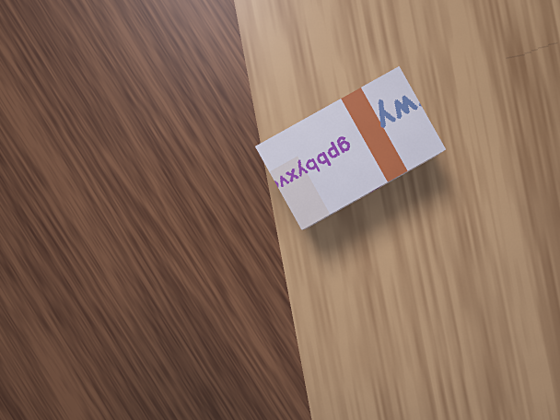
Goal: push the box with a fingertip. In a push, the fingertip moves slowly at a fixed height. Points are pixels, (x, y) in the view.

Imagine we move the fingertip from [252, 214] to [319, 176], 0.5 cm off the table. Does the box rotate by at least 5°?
No
